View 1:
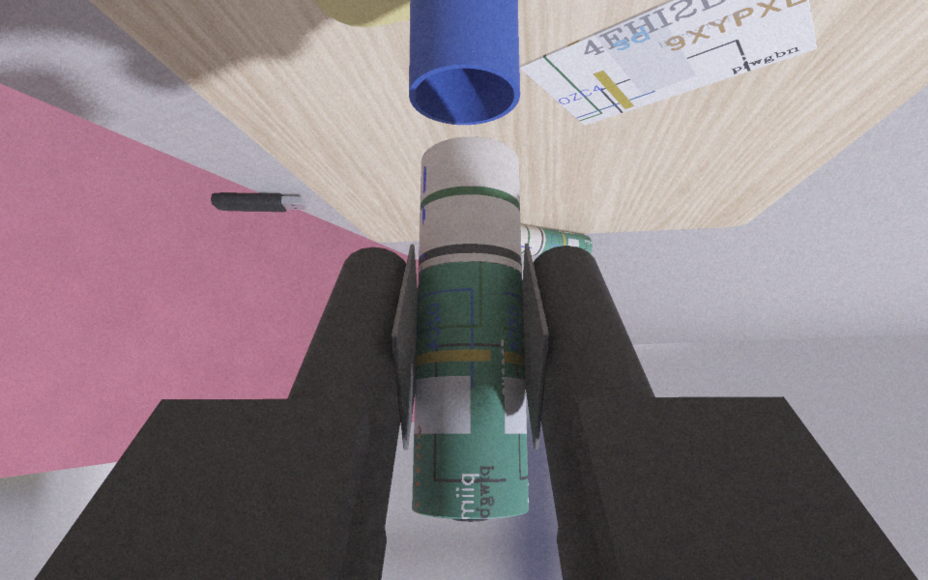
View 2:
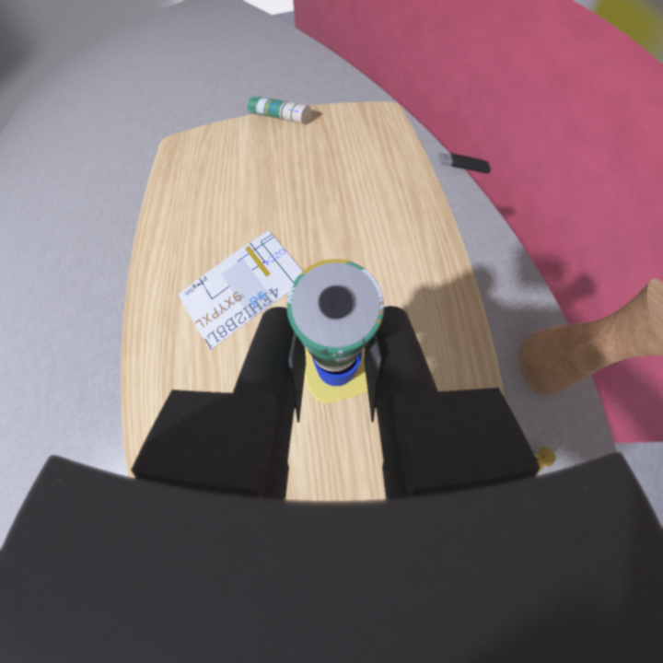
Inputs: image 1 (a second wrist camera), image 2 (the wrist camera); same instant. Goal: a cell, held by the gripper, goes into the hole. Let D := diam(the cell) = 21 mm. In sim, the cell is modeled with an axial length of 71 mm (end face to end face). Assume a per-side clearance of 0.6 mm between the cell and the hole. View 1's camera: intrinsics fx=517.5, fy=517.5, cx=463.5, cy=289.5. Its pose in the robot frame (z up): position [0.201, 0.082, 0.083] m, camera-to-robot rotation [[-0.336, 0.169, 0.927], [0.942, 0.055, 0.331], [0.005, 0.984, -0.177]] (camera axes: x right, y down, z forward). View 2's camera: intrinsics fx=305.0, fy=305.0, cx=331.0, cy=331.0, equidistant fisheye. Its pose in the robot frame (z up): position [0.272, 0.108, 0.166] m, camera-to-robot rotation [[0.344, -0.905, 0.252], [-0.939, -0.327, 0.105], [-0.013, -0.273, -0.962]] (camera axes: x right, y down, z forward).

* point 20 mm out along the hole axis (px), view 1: (464,182)
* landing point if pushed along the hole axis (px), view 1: (469,95)
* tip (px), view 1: (469,161)

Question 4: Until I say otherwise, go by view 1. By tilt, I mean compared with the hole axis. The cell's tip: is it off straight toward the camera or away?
Away, by 5°.

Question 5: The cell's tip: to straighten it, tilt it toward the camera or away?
Toward, by 5°.

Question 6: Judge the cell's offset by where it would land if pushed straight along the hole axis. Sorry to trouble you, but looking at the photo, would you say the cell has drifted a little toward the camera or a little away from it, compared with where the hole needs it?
toward
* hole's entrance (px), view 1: (464,98)
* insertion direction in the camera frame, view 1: [0.00, -0.98, 0.18]

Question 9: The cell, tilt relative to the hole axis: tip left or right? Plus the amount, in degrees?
0°
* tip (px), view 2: (334,347)
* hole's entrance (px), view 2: (336,352)

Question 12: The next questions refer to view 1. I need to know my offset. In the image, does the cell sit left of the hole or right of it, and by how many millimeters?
Right of it, 1.1 mm

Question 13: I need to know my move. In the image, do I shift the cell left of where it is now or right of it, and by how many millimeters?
Left of it, 1.1 mm
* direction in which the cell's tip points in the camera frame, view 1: [0.00, -0.96, 0.27]
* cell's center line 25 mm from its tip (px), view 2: (334,337)
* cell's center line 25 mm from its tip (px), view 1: (470,272)
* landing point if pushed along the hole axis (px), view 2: (334,354)
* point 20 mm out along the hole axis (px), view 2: (337,342)

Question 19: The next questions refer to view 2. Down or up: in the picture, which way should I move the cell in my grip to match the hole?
up

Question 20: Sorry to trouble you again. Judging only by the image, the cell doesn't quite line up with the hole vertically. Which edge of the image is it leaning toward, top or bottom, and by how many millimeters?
Bottom, 1.0 mm
